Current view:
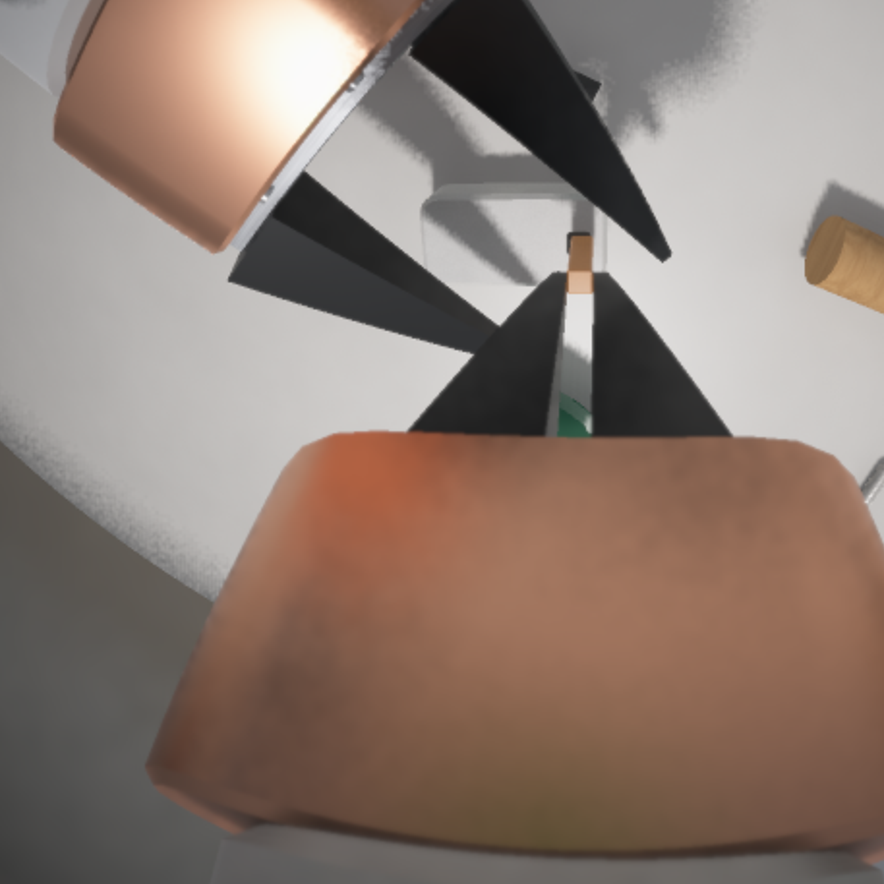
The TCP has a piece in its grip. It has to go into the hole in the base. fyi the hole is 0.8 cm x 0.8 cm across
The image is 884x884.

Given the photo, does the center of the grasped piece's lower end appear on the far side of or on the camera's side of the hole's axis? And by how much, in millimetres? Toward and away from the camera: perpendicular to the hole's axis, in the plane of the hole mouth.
Far side, 0.3 mm
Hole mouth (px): (578, 243)
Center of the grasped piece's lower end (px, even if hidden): (582, 246)
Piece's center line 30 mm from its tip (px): (580, 276)
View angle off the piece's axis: 17.5 deg
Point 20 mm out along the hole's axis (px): (576, 262)
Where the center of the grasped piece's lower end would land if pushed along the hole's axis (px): (582, 244)
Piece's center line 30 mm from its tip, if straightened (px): (580, 276)
